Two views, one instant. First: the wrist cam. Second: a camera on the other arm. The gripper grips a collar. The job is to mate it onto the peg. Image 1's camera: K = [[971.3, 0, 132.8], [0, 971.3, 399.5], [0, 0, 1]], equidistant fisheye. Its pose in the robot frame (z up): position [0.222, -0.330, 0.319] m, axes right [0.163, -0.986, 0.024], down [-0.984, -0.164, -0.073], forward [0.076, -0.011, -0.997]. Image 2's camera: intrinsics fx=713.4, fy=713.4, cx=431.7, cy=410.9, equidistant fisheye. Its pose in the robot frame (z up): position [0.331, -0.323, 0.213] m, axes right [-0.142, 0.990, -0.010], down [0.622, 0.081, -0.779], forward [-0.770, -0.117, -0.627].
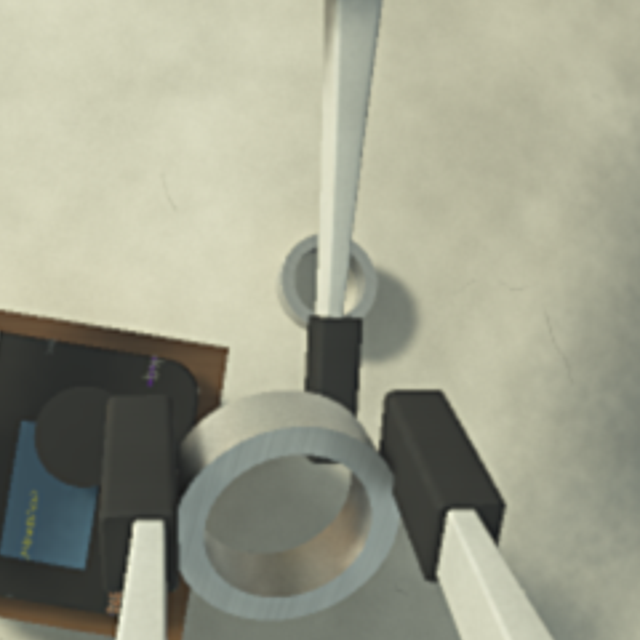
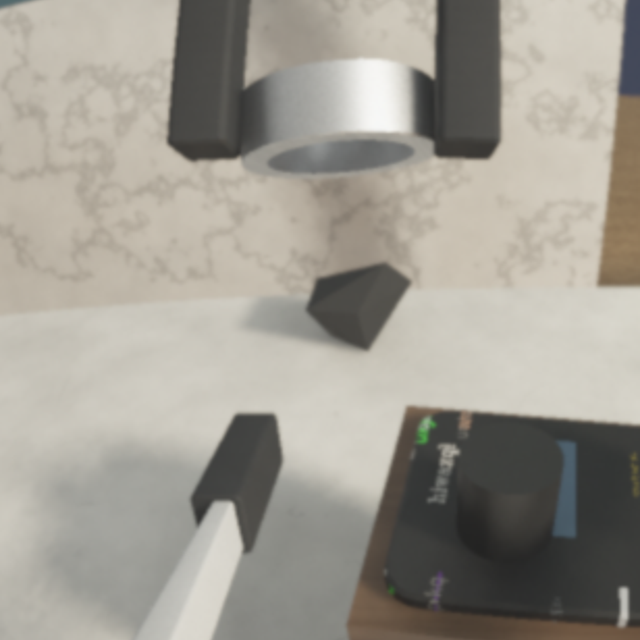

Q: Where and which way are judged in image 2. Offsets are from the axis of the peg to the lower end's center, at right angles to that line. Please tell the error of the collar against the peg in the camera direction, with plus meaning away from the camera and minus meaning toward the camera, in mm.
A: +9.0 mm

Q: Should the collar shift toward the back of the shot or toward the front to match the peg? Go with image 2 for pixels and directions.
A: Toward the front

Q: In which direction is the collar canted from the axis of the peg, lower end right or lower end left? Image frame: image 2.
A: Right

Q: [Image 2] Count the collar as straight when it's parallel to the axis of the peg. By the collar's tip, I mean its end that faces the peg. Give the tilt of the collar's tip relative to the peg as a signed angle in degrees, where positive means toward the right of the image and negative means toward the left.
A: +4°

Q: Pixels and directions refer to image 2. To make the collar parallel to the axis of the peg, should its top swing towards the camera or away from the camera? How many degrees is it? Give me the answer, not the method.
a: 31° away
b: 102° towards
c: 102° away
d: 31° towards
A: d
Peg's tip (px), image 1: (84, 437)
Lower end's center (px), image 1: (272, 487)
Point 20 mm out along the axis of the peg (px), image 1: (81, 433)
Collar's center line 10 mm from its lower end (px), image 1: (287, 525)
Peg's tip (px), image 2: (511, 456)
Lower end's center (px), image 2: (341, 158)
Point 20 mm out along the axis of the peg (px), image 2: (517, 373)
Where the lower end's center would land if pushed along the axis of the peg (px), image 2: (363, 428)
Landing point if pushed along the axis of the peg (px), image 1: (227, 483)
